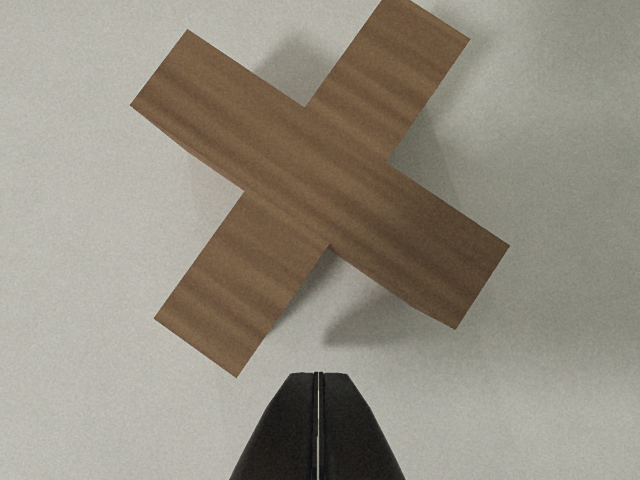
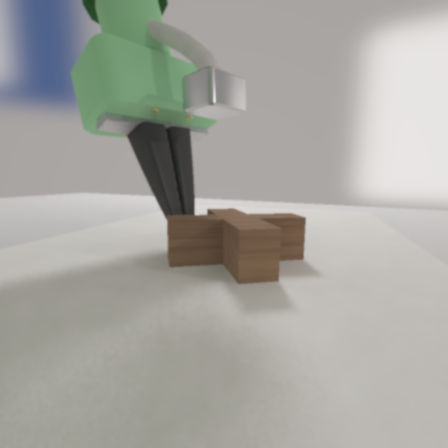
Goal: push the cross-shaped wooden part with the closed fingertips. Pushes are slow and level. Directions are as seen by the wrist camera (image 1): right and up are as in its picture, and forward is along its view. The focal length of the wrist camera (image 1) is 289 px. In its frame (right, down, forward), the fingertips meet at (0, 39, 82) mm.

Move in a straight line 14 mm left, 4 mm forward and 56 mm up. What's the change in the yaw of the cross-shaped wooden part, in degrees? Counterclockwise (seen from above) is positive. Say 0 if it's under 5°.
-29

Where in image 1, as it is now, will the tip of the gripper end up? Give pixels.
(270, 183)

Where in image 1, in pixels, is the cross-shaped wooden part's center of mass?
(317, 189)

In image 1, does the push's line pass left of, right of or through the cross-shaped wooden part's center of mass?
Left of it
